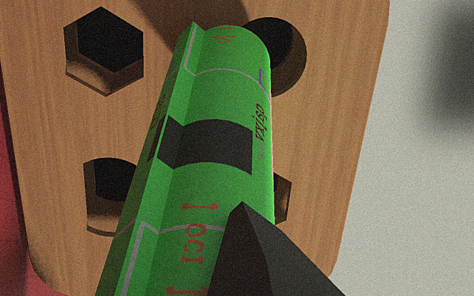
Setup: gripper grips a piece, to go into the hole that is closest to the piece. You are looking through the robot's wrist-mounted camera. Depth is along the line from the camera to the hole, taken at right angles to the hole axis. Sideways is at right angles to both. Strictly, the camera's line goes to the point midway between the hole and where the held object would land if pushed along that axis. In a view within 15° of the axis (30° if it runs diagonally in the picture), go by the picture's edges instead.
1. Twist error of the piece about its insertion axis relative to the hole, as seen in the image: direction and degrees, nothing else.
clockwise 39°
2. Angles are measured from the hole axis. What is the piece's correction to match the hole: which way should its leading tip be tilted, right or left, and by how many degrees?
Left, 10 degrees
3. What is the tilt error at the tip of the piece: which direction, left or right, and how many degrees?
Right, 10°
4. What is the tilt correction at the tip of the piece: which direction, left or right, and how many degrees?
Left, 10°
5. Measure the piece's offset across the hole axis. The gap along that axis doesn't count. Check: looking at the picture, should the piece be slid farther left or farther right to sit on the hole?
Farther right
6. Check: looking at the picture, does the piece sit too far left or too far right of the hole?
Too far left
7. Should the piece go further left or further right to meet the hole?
right
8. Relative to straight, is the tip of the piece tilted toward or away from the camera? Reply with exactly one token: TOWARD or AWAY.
TOWARD
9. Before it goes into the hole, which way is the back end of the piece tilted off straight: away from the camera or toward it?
The back end is tilted 5° away from the camera.
